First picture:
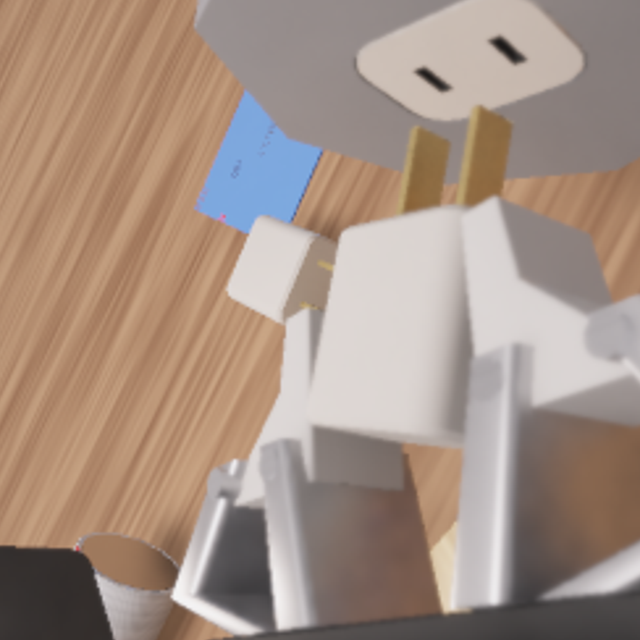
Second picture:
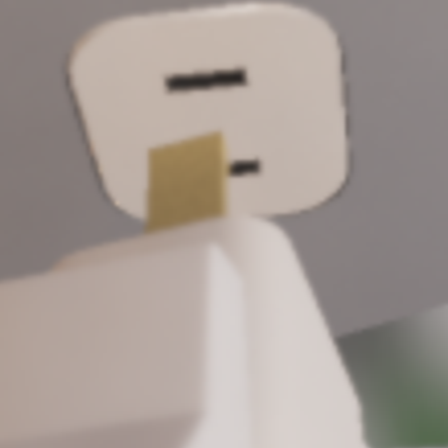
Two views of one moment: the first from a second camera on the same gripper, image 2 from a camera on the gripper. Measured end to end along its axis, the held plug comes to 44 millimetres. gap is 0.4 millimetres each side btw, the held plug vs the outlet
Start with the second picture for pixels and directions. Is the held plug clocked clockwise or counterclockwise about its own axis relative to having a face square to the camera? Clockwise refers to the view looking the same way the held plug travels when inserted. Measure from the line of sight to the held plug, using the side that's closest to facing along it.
counterclockwise

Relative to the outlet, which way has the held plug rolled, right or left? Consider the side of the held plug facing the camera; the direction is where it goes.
left

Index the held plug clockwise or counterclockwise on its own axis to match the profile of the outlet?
clockwise
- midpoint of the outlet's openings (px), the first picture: (469, 65)
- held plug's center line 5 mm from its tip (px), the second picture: (212, 237)

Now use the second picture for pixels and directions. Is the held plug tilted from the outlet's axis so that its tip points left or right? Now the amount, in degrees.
right, 1°
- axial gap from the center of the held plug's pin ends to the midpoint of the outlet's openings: 9 mm

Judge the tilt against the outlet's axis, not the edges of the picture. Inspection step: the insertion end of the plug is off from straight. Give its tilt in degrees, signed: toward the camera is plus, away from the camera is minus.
-9°

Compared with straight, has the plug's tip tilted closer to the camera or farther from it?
Farther from the camera.
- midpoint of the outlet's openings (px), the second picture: (214, 127)
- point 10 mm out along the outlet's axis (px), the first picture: (467, 129)
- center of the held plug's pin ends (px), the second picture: (212, 195)
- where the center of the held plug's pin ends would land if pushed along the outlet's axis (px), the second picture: (210, 118)

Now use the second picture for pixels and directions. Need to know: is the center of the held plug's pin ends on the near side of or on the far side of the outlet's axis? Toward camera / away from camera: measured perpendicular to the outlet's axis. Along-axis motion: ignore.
near side

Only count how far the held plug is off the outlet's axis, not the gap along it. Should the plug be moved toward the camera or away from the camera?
away from the camera
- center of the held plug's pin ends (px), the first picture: (461, 123)
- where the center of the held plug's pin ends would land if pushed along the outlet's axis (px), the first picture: (462, 69)

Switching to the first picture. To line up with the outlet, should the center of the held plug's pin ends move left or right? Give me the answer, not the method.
right

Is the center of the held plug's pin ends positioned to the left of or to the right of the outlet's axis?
left
